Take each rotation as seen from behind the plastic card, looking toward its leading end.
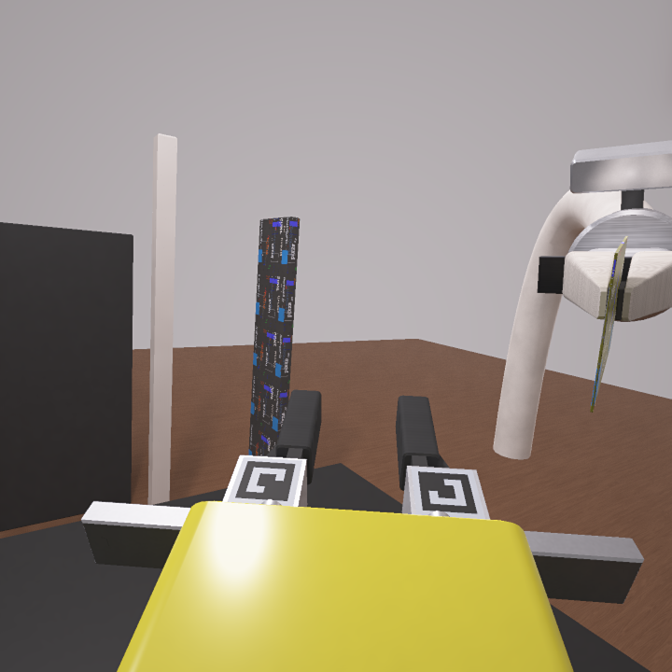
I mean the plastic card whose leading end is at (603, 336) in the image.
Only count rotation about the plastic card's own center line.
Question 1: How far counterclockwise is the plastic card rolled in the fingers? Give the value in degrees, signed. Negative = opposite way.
3
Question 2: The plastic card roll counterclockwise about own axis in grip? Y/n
yes
